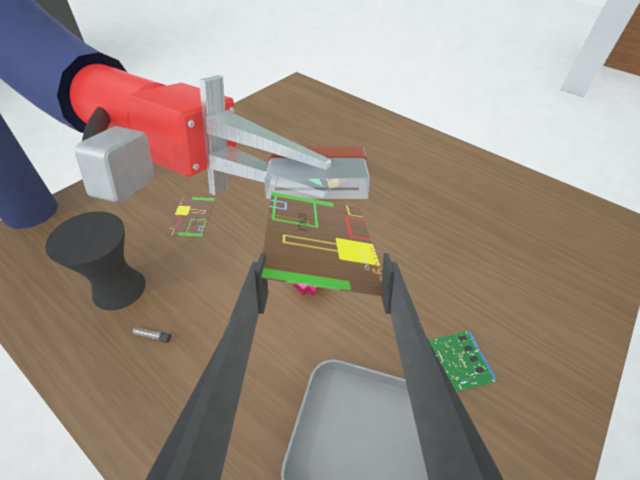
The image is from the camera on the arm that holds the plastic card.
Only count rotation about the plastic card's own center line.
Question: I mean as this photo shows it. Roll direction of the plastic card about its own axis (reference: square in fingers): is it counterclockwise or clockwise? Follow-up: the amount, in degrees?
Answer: 13 deg clockwise
